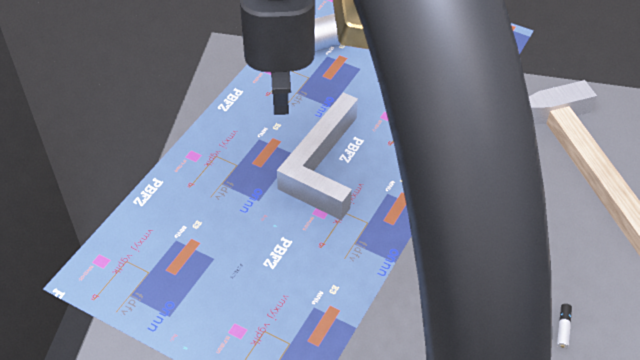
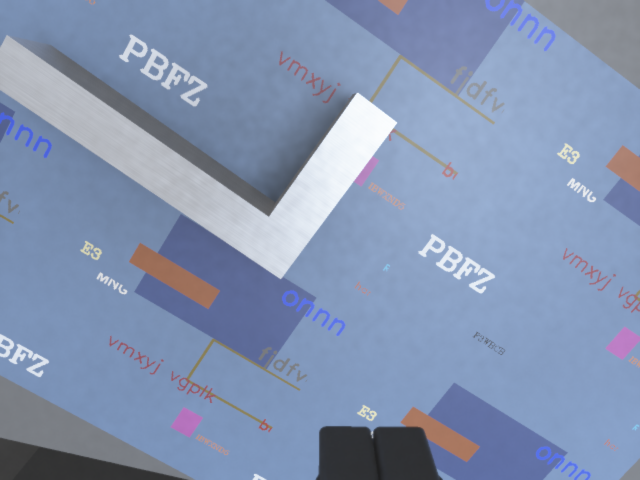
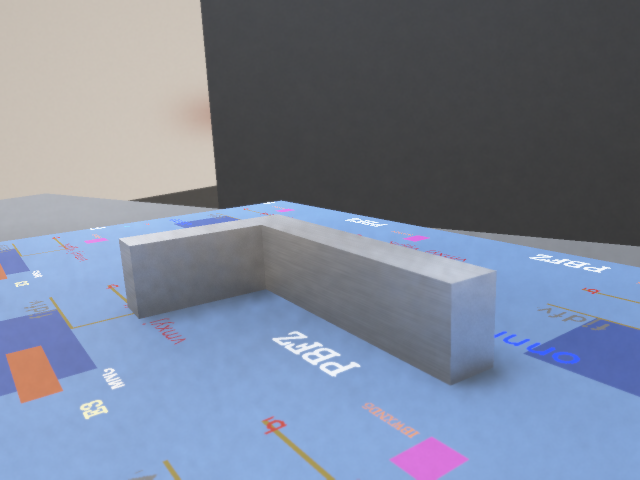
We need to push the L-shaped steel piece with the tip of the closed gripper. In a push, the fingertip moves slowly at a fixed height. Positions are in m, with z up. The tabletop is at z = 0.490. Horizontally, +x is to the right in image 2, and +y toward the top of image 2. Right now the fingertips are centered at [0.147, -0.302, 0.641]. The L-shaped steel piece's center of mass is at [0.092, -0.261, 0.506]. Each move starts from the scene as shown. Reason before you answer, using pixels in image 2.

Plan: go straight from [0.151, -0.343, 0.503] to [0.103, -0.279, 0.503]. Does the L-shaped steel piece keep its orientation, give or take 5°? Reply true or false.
Center of mass: [214, 162]
Path: [349, 335] to [244, 203]
Looking along the push, its line passes 0.002 m left of the center of mass.
That leaves almost no lever to turn it.
Answer: true

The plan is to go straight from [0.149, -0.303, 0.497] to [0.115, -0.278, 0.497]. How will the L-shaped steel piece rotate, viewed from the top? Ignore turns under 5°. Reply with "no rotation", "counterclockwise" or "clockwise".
Center of mass: [214, 162]
Path: [346, 250] to [271, 197]
The line of the push goes through the center of mass.
That leaves almost no lever to turn it.
Answer: no rotation
